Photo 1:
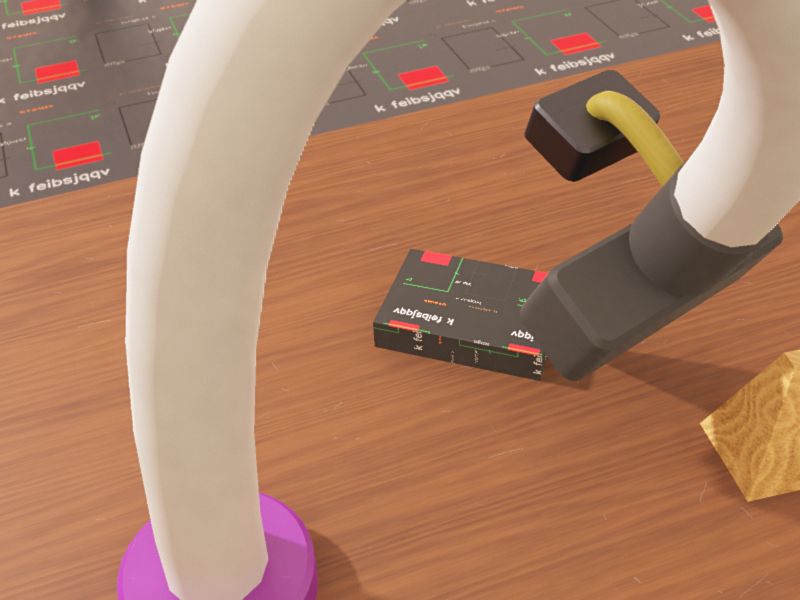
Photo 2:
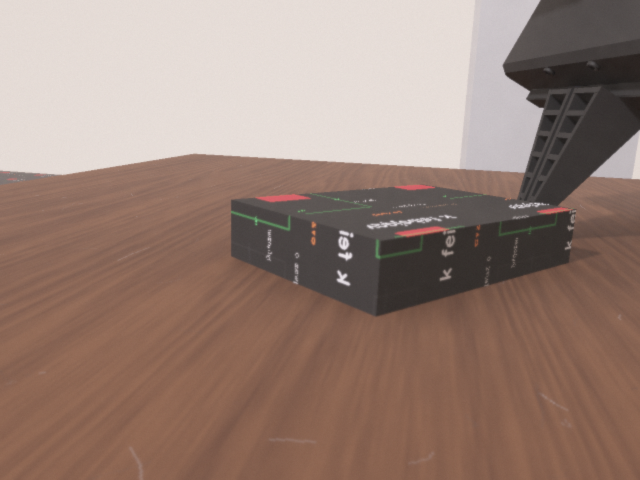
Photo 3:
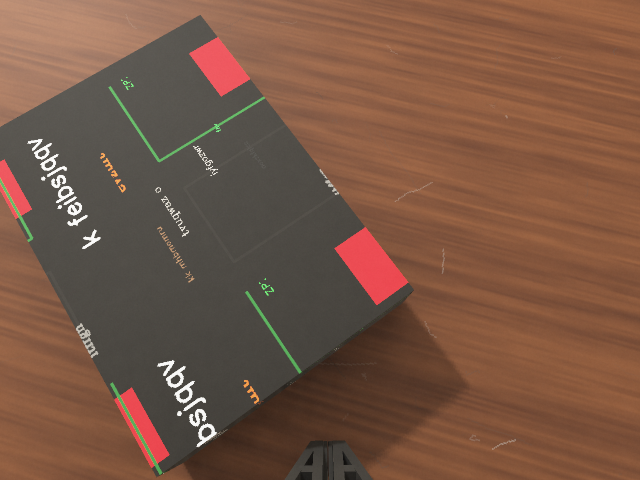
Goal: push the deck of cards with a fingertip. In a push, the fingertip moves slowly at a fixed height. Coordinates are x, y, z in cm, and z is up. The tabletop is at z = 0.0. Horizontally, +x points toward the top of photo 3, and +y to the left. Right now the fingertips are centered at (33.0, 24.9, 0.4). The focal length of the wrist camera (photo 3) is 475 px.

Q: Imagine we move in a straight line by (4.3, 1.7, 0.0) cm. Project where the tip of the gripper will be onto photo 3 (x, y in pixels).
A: (266, 276)

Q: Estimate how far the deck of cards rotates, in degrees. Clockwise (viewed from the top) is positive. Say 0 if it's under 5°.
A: -8

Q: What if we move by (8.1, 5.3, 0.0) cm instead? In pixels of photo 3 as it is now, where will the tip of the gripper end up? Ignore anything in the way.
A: (150, 152)
